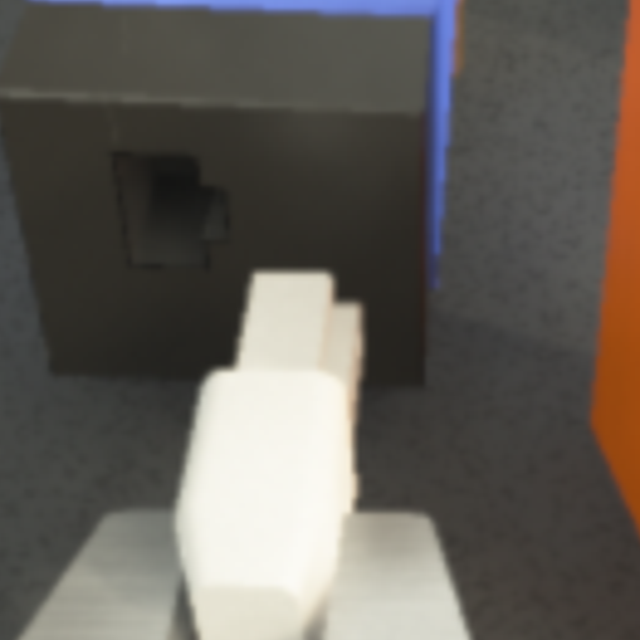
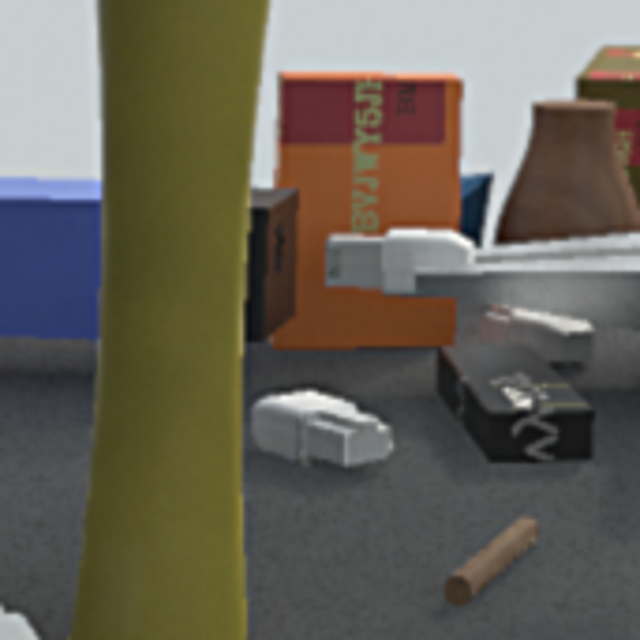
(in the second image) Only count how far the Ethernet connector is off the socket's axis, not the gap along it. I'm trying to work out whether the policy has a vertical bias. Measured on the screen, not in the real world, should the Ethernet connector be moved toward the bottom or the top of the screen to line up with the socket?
Top

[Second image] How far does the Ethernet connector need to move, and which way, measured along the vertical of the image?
2.4 mm toward the top

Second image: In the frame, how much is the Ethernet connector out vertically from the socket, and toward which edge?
2.4 mm, toward the bottom edge

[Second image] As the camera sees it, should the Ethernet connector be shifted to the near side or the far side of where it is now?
the near side

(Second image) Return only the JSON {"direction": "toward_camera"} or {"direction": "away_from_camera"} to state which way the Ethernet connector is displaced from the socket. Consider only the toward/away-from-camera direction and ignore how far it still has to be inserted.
{"direction": "away_from_camera"}
